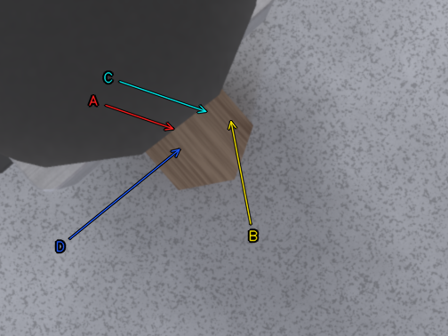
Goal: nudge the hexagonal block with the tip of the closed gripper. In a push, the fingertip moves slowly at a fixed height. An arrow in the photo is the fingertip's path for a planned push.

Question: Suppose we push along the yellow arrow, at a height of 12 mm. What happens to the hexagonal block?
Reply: It slides, and turns counterclockwise by about 40° (seen from above).

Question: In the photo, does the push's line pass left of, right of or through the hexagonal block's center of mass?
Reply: Right of it

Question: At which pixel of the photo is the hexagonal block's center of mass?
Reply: (197, 136)

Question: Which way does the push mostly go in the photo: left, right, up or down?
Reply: up

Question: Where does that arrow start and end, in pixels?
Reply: From (250, 224) to (231, 121)
